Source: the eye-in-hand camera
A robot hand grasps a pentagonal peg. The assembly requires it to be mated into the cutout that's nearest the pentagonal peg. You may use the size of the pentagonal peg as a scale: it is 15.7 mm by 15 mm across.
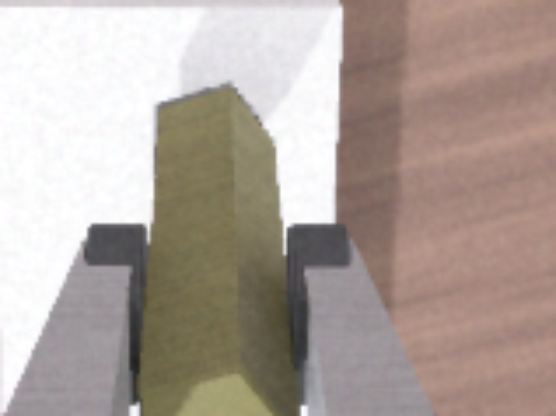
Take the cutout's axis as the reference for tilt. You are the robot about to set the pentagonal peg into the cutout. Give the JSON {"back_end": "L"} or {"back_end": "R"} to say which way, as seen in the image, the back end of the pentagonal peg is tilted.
{"back_end": "L"}

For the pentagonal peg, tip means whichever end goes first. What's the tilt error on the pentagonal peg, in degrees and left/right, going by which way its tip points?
3° right

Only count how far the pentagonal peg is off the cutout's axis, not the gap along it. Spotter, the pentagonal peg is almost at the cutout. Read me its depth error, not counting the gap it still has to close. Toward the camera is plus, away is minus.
+2.1 mm
